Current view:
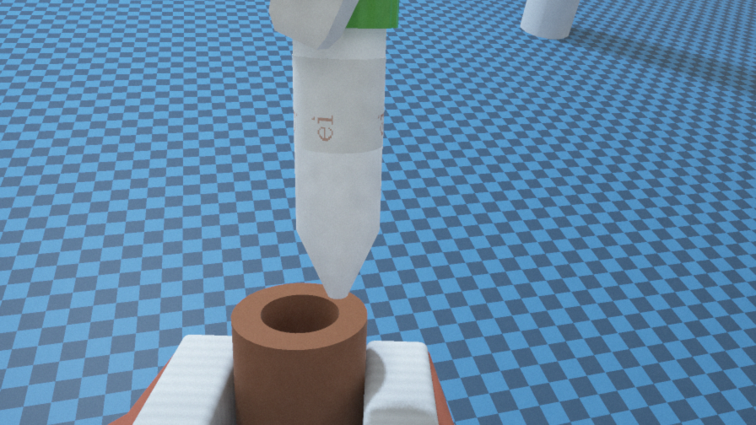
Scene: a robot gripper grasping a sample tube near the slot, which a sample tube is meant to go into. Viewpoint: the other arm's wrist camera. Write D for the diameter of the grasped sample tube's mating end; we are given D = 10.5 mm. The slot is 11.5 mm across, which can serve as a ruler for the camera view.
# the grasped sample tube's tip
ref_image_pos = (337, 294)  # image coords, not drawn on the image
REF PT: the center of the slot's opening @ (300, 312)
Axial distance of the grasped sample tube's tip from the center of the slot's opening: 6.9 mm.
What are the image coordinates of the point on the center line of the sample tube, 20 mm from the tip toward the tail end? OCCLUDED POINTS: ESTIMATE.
(338, 145)
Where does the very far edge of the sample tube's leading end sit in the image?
(337, 289)
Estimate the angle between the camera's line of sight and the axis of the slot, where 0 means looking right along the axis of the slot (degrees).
61.0
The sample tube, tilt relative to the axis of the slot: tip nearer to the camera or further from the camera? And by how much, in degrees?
0.7 degrees further
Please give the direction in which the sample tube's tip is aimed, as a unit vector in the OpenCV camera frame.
[-0.03, 0.94, 0.34]
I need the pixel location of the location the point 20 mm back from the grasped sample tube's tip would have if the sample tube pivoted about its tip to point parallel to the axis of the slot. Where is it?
(340, 144)
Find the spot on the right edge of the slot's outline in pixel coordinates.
(339, 312)
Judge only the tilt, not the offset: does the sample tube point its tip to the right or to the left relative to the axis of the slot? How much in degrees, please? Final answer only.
0.5 degrees right
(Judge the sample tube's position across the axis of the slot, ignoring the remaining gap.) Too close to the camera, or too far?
Too close.
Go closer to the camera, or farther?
Farther.
